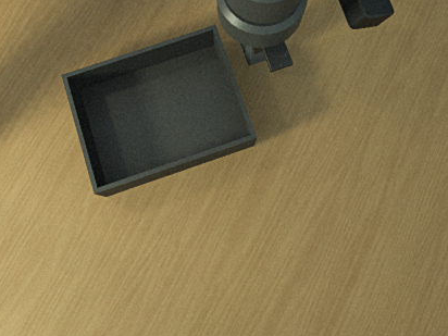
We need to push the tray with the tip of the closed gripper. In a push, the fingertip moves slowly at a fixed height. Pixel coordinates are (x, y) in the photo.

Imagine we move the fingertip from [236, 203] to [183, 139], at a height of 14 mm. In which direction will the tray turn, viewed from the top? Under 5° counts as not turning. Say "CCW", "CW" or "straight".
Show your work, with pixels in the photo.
In the photo, it goes mostly up.
The center of mass is at [161, 112].
The push's line passes through the center of mass.
Pushing up, through the center of mass, slides it with almost no turn.
Answer: straight
